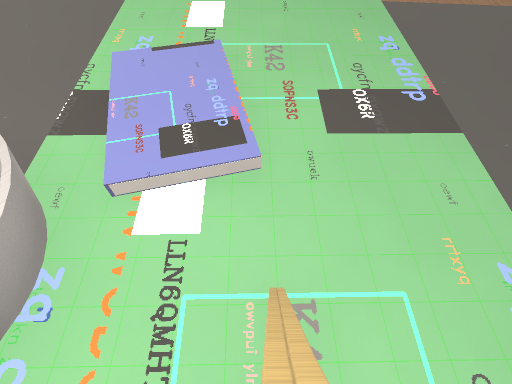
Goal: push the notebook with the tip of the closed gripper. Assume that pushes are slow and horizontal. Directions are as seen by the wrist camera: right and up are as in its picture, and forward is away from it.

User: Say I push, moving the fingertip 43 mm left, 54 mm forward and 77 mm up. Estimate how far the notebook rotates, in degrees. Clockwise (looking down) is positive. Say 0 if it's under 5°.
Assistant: 0
